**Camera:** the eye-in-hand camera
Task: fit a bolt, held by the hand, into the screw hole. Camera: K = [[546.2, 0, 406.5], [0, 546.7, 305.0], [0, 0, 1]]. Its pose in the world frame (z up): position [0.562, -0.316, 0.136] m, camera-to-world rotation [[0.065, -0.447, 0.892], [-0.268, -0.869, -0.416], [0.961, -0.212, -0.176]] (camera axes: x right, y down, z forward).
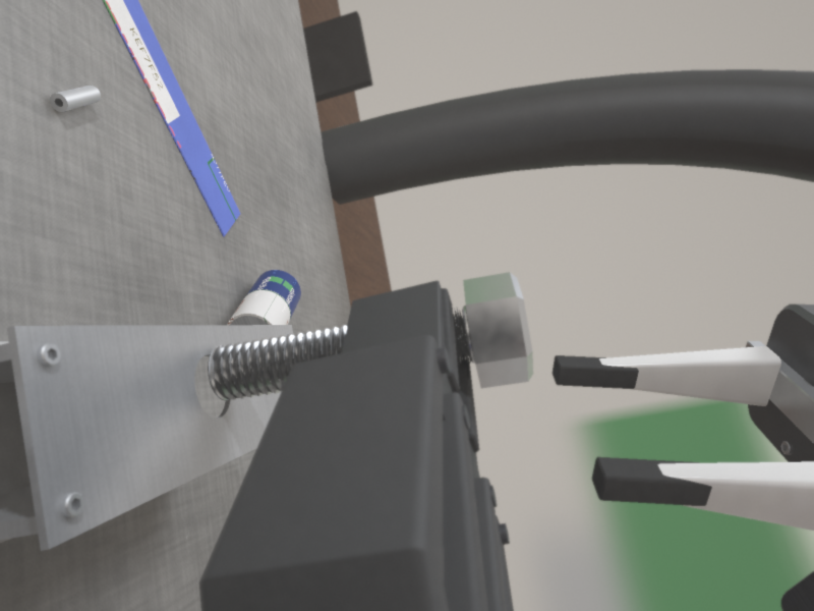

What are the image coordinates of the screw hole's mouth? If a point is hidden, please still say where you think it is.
(213, 386)
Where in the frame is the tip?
(221, 373)
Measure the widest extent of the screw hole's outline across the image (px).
64 px
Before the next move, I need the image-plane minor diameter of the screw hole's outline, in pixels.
35 px
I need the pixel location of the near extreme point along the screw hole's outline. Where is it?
(195, 390)
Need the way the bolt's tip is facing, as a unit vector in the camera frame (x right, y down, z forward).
[-0.98, 0.16, 0.14]
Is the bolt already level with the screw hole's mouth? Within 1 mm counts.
yes
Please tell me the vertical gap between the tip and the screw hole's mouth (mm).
0.6 mm
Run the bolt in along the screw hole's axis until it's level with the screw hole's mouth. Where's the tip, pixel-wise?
(219, 373)
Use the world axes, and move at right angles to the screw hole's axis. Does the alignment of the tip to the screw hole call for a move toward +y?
no
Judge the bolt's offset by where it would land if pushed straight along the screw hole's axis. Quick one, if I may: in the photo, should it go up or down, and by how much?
Down, 3.1 mm
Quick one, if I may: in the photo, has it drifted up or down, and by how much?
Up, 3.1 mm
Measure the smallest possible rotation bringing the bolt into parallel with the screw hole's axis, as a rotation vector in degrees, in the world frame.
[-4, -1, 0]
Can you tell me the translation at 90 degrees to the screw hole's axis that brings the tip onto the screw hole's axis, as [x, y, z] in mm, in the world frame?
[-4.9, -0.8, 0.0]
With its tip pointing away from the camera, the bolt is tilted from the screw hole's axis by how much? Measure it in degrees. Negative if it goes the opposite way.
-2
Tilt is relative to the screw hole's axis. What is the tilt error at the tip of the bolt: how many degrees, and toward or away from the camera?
2° toward the camera
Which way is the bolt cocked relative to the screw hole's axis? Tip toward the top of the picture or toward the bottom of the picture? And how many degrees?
up, 3 degrees
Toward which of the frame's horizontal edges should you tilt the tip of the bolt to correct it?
Toward the bottom edge
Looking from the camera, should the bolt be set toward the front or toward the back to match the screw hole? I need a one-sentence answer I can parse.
It should be set toward the front.
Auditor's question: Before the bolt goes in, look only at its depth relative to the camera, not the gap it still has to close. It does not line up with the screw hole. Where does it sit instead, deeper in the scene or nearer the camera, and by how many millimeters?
Deeper in the scene, 4.0 mm
